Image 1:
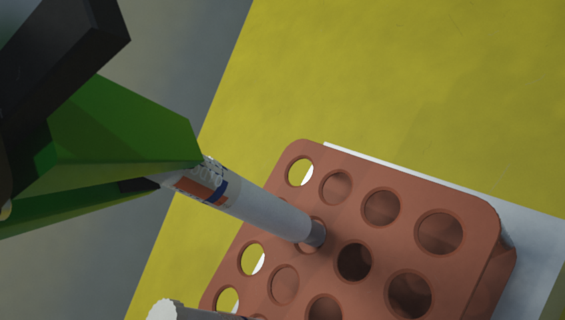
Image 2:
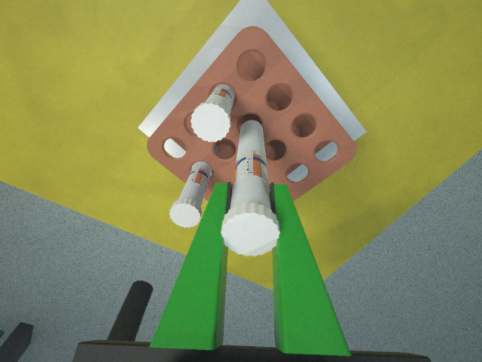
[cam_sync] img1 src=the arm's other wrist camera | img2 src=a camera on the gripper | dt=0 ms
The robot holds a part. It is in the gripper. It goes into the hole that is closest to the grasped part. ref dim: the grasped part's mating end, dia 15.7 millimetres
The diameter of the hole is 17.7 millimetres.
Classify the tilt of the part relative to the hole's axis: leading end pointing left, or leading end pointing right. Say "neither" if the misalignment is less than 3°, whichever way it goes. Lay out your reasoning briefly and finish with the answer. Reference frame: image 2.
Leading end at [251, 130]
50 mm back along its center line: [251, 163]
If it were straight, that would be at [251, 163]
The difference has a component of 0.0 px right
At about 1.91 px/mm, that's 0.0 / 1.91 = 0.0 mm
Its rear end leans asin(0.0 / 50) = 0° that way
Answer: neither
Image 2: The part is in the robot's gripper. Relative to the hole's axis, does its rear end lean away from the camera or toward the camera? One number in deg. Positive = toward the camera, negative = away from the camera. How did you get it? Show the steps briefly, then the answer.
If it were straight, the part would be seen about 19° from end-on
It's seen about 19° from end-on
Its rear end leans 19 - 19 = 0°
Answer: 0
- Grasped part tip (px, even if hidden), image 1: [299, 227]
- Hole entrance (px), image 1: [309, 235]
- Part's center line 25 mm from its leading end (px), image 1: [267, 211]
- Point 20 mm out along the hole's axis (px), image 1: [287, 223]
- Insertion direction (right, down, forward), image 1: [0.59, 0.41, 0.70]
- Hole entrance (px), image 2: [250, 125]
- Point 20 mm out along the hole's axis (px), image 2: [250, 135]
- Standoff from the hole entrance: 11.1 mm
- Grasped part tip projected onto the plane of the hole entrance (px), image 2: [251, 125]
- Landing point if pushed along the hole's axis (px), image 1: [311, 234]
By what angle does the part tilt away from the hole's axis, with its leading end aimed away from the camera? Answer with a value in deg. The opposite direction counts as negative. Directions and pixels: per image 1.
0
